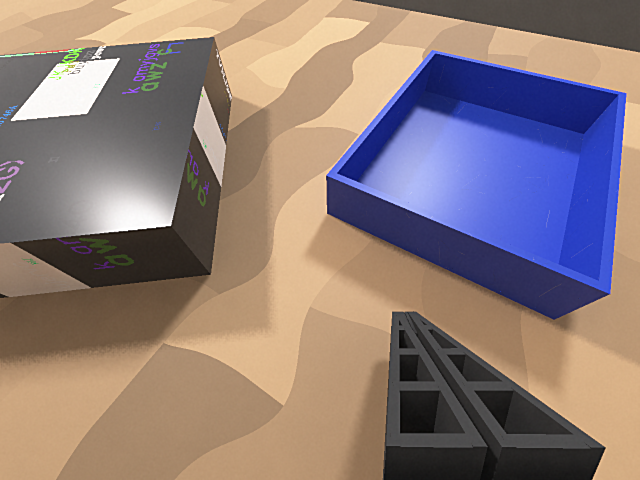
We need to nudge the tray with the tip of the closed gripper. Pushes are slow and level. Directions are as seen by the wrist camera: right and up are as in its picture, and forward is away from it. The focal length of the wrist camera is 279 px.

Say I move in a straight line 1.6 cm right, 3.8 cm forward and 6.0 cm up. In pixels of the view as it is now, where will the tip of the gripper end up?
[411, 196]

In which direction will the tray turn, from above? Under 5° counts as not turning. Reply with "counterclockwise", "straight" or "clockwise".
clockwise
